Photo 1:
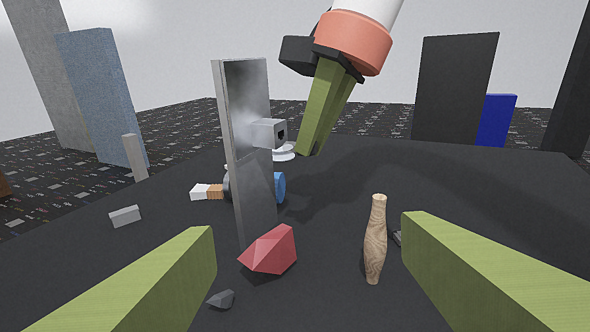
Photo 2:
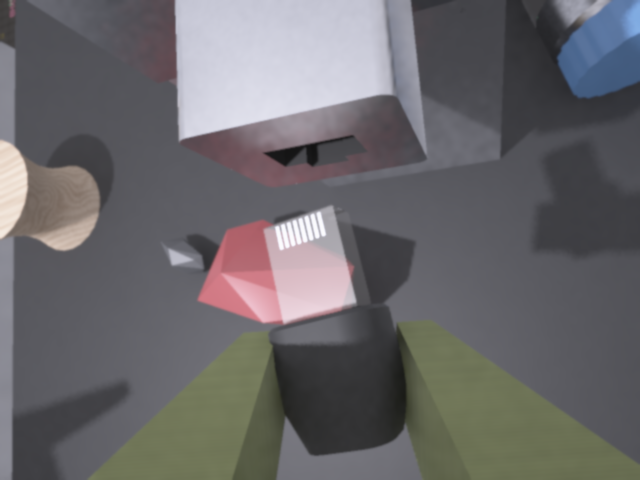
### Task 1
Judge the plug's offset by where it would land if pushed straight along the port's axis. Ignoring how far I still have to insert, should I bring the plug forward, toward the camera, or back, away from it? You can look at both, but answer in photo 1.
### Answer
I should bring it back.
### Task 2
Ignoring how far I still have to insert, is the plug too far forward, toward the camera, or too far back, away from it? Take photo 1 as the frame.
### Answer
It's too far forward.
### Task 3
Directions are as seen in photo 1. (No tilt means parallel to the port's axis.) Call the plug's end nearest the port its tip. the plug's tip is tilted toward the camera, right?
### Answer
yes
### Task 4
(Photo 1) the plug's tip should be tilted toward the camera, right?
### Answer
no
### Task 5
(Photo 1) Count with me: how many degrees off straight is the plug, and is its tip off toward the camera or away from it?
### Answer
9.1 degrees, toward the camera.
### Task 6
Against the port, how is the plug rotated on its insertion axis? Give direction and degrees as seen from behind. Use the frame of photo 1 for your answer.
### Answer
Anticlockwise 3.1°
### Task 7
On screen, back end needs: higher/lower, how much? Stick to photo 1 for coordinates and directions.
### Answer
Lower, 3.3°
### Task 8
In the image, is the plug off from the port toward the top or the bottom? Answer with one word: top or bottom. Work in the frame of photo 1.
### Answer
bottom
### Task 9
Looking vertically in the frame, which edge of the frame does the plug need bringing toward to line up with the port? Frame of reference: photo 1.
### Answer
The top edge
